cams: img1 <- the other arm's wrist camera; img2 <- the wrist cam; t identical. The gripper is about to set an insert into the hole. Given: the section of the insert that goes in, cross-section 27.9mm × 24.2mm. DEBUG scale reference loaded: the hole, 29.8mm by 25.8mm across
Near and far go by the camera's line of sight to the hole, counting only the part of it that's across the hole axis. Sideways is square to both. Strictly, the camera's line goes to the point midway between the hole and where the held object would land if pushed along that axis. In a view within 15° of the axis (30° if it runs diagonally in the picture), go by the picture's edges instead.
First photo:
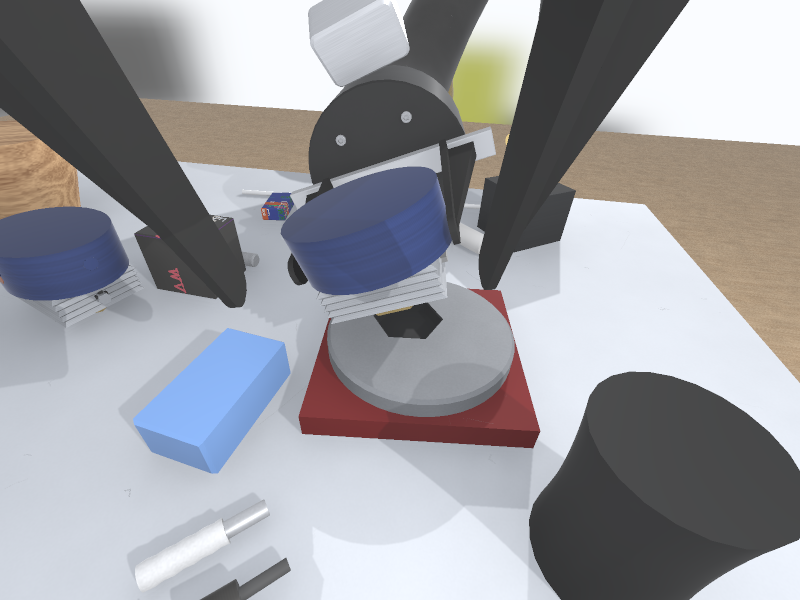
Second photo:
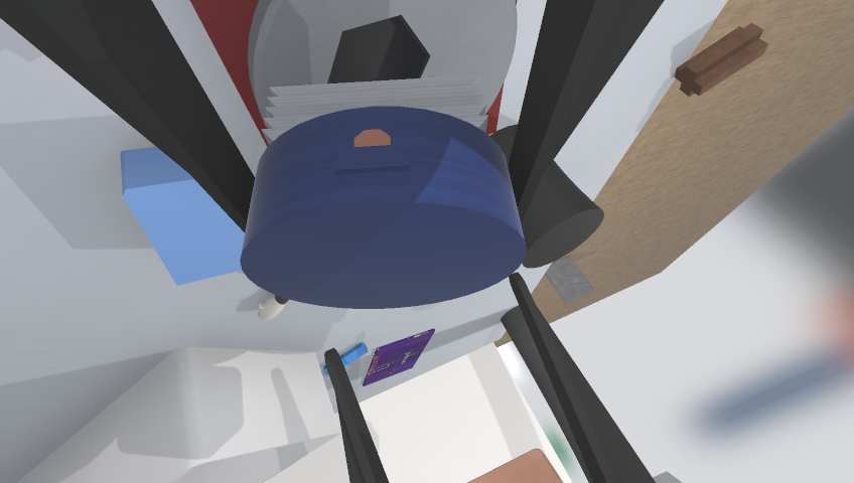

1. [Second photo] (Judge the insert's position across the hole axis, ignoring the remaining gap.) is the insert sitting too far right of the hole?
no

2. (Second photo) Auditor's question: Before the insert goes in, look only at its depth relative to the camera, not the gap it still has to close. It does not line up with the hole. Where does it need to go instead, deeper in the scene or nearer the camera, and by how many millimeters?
Nearer the camera, 2.2 mm

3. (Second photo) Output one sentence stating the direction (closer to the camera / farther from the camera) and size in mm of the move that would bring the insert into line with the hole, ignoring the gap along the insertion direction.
Move it 2.2 mm closer to the camera.

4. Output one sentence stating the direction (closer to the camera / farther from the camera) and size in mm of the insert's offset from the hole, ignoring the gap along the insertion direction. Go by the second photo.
The insert is 2.2 mm farther from the camera.

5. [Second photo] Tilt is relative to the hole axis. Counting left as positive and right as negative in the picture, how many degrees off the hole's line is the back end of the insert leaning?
20°

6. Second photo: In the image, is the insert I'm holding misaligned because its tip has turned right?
Yes

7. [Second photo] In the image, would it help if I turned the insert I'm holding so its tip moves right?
No
